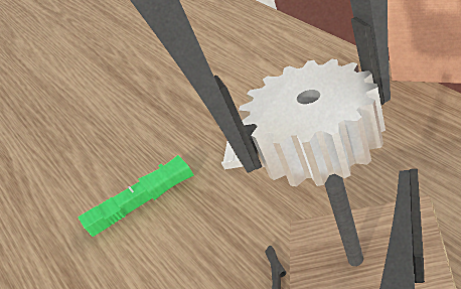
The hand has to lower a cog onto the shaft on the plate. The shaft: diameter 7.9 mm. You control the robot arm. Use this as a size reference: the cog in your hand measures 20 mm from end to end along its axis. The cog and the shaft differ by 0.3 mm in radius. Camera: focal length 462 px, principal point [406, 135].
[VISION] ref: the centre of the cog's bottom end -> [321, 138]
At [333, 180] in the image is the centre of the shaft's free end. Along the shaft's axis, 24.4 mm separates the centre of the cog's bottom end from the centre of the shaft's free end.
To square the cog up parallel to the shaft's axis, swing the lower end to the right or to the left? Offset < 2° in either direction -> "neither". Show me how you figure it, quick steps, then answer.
Lower end at [321, 138]
10 mm back along its center line: [315, 118]
If it were straight, that would be at [315, 119]
The difference has a component of 0.5 px to the left
At about 2.8 px/mm, that's 0.5 / 2.8 = 0.2 mm
Its upper end leans asin(0.2 / 10) = 1° that way, so its lower end points to the right
=> neither
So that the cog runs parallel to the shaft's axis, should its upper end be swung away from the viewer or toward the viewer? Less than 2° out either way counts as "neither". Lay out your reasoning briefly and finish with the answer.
If it were straight, the cog would be seen about 47° from end-on
It's seen about 51° from end-on
Its upper end leans 51 - 47 = 4° away from the viewer, so its lower end points toward the viewer
=> Toward
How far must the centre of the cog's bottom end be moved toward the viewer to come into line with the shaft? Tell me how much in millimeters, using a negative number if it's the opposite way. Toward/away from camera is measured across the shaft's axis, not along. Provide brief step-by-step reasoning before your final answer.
Lower end at [321, 138], shaft at [333, 180]
Gap along the axis ≈ 24.4 mm
Pushed straight on, it lands at [333, 180]
Its miss has a component of 0.0 px toward the viewer
Scale that way ≈ 1.79 px/mm
Offset = 0.0 / 1.79 = 0.0 mm
=> 0.0
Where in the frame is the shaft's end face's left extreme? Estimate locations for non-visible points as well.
[324, 183]
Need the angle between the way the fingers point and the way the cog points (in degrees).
0°
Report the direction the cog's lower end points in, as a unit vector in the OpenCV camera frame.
[0.11, 0.75, 0.65]
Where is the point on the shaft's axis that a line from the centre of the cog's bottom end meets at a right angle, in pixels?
[321, 138]
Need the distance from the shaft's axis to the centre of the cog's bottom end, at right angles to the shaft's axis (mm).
0.0 mm
